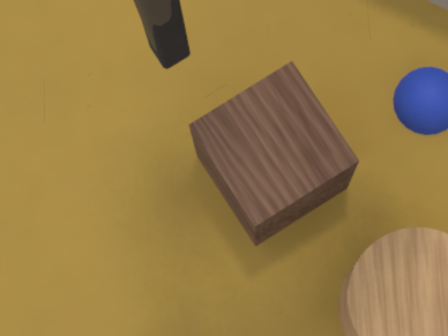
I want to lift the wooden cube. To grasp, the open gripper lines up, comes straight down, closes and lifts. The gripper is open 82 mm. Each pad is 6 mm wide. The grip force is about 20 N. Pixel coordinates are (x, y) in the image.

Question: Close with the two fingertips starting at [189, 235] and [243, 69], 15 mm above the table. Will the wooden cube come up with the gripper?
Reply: No.
